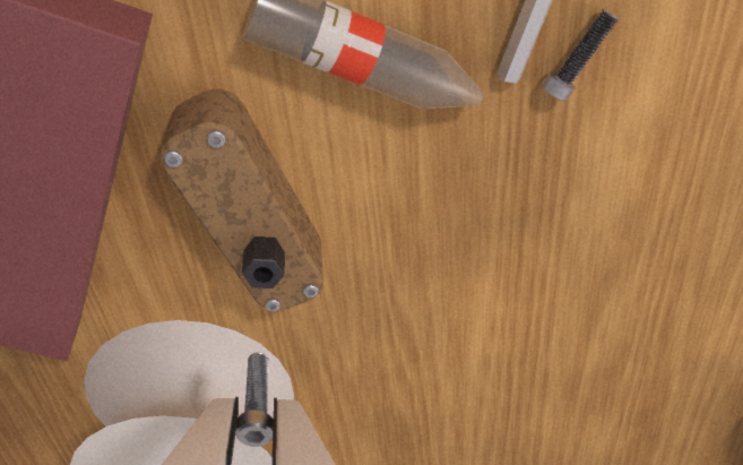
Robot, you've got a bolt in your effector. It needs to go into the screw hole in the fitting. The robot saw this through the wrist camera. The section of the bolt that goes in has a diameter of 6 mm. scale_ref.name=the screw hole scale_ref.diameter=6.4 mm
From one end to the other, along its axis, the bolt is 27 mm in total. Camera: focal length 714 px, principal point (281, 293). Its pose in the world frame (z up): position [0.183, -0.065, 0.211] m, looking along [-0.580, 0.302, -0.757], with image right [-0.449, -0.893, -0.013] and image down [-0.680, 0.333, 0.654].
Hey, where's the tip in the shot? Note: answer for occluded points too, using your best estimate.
(258, 359)

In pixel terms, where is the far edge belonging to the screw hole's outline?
(262, 282)

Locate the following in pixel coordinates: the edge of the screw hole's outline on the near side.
(263, 267)

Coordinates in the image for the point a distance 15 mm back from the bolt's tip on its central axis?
(256, 401)

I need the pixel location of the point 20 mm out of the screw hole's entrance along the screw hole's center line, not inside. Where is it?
(260, 317)

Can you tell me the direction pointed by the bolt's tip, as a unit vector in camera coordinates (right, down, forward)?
[0.01, -0.65, 0.76]

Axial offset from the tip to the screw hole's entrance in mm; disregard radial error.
37.7 mm

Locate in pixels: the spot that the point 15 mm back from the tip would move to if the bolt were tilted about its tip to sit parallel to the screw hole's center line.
(256, 401)

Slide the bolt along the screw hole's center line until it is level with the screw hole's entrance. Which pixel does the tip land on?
(262, 272)

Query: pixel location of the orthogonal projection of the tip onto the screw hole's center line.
(258, 361)

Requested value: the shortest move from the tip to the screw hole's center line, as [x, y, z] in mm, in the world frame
[-0.8, 0.3, 0.0]

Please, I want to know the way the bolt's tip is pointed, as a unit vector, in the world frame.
[0.00, 0.00, -1.00]

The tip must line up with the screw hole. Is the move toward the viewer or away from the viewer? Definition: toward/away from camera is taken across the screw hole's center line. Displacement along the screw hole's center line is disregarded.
away

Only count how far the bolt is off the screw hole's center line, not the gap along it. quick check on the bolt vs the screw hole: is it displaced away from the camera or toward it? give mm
toward the camera, 0.8 mm

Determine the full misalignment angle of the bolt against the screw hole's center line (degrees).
0
